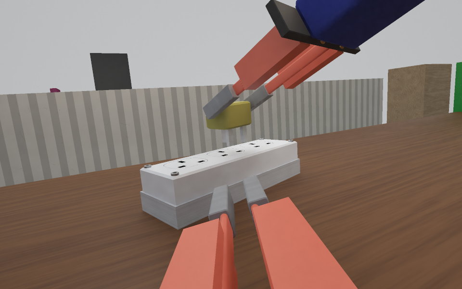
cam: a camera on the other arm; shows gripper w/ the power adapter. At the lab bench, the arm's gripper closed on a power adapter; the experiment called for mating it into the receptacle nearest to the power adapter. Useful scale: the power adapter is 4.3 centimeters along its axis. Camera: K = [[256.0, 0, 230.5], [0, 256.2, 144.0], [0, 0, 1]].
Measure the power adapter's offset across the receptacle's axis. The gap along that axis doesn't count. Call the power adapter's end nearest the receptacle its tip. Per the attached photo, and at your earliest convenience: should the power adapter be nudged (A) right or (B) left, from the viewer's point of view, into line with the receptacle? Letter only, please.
B
